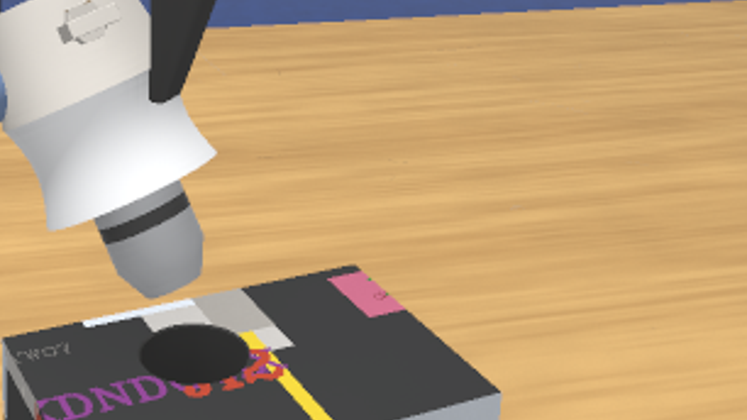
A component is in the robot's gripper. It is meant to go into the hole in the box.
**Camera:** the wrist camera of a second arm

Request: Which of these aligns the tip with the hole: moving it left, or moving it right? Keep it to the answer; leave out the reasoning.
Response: right

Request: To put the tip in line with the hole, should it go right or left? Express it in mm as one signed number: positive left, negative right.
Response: -4.4

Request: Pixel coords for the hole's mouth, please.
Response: [194, 352]

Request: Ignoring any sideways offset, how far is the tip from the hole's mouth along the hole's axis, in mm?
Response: 11.5 mm

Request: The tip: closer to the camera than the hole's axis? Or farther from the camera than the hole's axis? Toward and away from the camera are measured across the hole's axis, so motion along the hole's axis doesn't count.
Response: farther

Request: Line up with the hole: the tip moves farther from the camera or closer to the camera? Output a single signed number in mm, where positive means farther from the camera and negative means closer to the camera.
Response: -6.9

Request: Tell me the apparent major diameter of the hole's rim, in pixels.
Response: 108 px

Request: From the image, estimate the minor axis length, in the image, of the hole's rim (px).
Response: 59 px

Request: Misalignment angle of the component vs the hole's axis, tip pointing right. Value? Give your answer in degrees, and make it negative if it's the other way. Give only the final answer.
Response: 25

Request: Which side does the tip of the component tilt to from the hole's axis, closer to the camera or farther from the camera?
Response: closer

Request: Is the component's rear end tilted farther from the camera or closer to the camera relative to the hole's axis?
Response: farther

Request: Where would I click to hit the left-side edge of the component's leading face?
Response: [146, 297]

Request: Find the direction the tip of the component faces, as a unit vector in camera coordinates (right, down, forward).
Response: [0.40, 0.91, -0.02]

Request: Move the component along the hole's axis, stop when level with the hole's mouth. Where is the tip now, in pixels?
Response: [173, 334]

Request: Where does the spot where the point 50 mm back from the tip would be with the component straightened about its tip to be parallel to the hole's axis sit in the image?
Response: [177, 56]

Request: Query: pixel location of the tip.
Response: [174, 284]
